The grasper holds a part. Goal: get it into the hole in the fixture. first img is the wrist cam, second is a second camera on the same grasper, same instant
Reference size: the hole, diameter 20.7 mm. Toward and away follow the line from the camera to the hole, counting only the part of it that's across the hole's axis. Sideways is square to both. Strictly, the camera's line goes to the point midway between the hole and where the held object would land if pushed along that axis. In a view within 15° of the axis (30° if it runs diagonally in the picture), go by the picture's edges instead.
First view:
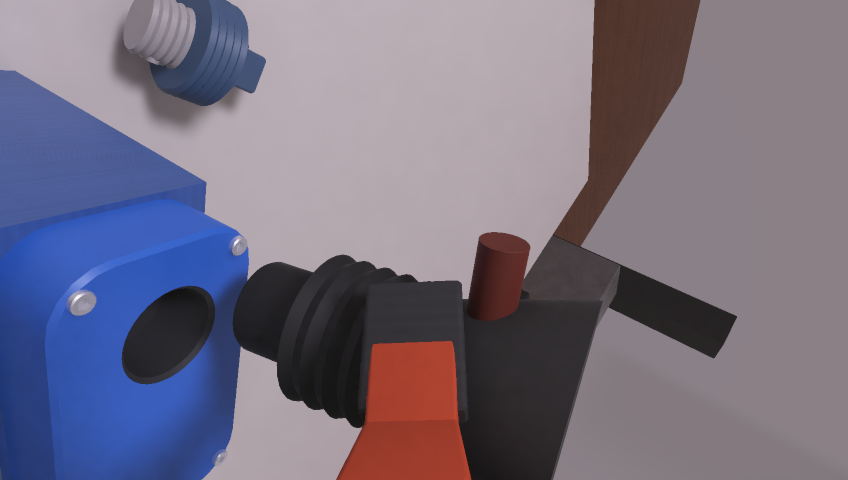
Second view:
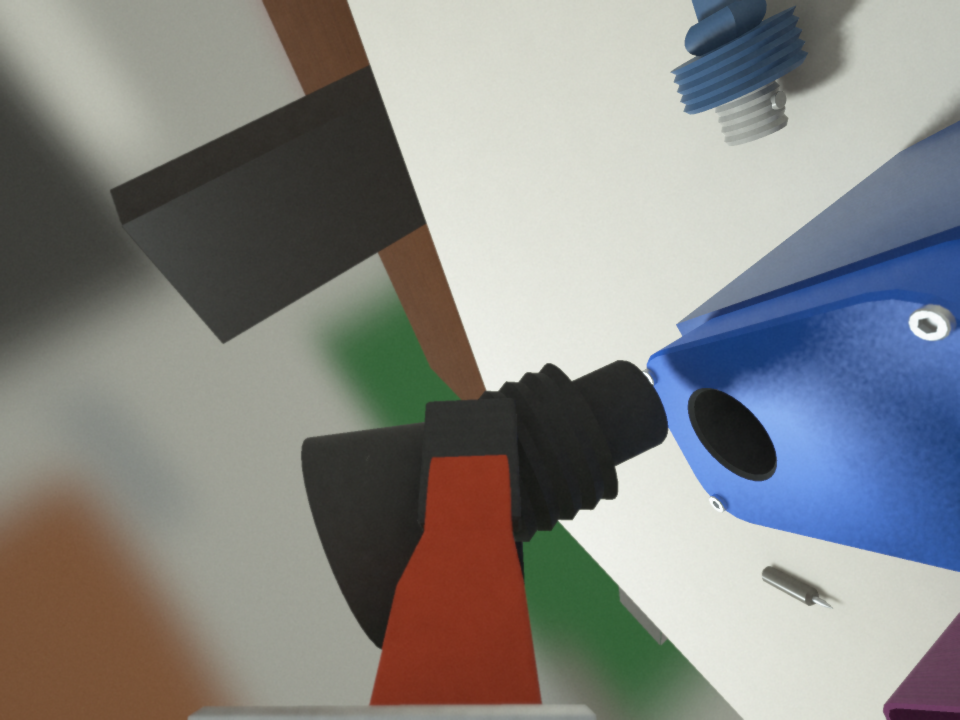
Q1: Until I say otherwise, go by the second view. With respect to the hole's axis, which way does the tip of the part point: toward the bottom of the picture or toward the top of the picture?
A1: Down
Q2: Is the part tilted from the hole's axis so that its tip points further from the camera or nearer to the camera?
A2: Nearer
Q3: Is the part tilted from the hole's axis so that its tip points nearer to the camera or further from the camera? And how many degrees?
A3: 4 degrees nearer
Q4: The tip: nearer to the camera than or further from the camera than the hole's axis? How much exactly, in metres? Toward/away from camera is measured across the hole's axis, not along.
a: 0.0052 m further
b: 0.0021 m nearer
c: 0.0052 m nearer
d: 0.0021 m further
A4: d
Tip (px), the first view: (263, 305)
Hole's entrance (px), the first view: (172, 334)
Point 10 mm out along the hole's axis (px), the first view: (205, 356)
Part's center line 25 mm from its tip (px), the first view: (361, 341)
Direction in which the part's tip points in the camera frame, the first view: [-0.91, -0.26, 0.33]
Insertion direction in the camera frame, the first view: [-0.85, -0.38, 0.37]
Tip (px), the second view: (640, 400)
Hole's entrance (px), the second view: (728, 434)
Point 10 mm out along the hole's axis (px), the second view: (693, 458)
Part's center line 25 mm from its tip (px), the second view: (539, 448)
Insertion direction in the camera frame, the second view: [0.85, -0.46, 0.25]
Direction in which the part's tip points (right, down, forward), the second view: [0.91, -0.39, 0.15]
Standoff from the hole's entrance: 0.0108 m
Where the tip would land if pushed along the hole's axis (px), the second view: (677, 377)
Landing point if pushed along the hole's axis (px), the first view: (228, 285)
